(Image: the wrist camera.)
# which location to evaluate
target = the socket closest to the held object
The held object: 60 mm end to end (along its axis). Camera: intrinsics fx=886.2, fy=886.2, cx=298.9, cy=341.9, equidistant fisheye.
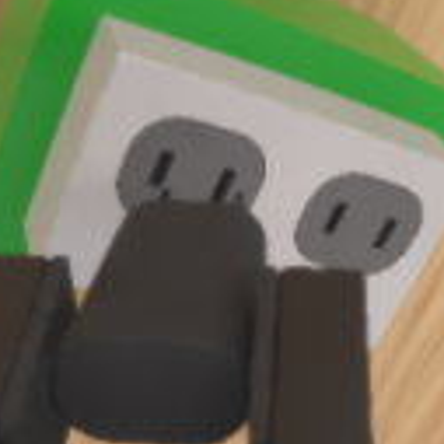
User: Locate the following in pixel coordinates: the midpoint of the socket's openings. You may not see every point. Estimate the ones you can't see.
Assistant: (192, 178)

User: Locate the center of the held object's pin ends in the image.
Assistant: (204, 205)

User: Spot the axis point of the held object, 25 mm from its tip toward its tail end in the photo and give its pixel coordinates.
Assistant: (185, 265)

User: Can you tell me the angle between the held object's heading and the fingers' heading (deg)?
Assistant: 15.1°

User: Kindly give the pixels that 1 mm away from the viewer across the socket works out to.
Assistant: 4.6

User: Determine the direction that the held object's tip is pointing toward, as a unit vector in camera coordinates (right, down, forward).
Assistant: [0.01, -0.50, 0.87]

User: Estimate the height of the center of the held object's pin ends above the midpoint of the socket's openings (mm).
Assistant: 10.5 mm

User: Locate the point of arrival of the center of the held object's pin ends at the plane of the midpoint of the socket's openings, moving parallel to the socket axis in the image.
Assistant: (190, 178)

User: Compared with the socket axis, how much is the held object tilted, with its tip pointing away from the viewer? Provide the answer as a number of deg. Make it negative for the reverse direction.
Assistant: +16.1

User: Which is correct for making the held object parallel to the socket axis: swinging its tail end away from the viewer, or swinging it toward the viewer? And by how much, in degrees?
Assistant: Away, 16.1°

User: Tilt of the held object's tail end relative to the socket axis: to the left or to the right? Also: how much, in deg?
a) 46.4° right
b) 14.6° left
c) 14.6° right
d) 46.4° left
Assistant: b

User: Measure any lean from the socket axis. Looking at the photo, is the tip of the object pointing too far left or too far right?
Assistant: It's pointing too far right.

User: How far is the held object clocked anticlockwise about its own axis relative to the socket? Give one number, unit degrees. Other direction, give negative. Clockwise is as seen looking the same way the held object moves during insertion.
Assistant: +22.6
